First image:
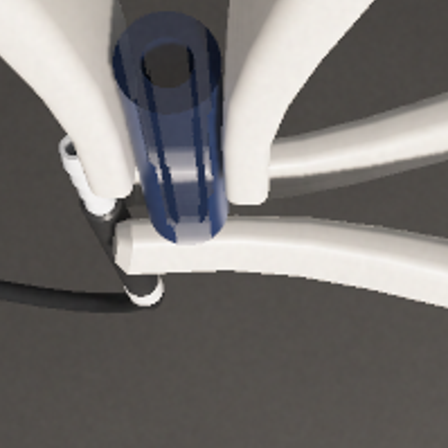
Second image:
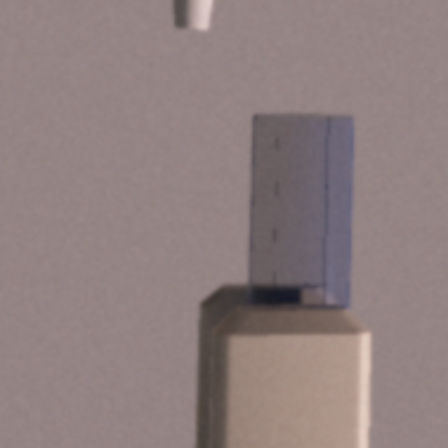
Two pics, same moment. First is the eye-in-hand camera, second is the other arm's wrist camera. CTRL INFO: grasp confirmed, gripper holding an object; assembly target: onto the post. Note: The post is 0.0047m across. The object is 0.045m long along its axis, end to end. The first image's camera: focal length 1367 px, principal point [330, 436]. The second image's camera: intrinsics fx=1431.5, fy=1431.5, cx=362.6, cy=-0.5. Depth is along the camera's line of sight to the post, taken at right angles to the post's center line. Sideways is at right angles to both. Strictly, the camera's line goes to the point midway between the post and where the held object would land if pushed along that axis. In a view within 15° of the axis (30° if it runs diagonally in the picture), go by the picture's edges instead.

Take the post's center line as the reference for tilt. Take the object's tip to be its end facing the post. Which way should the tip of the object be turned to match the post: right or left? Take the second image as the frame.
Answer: Right
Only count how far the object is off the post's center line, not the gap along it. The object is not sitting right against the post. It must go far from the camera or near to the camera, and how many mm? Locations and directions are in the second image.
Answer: Far from the camera, by 15.5 mm.
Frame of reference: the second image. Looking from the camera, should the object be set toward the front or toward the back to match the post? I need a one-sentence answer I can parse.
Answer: It should be set toward the back.
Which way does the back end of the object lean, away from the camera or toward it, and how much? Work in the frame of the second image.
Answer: Toward the camera, 4 degrees.
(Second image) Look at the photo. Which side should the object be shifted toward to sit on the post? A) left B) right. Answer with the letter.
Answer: A
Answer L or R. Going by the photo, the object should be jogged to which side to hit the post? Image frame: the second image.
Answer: L
